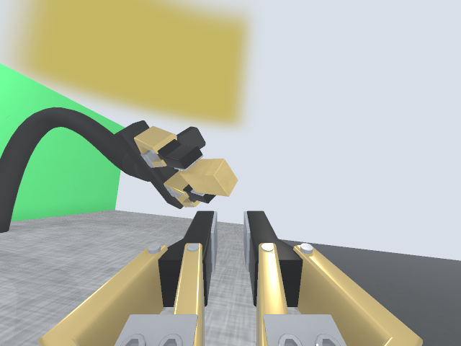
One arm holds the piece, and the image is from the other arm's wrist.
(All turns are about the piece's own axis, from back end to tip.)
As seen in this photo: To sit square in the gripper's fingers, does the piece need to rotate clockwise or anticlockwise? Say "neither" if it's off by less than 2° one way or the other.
Clockwise

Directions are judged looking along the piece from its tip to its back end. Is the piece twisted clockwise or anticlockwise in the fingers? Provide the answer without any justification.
Anticlockwise

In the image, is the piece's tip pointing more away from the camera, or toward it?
Toward

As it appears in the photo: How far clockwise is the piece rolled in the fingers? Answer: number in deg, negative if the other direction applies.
-8
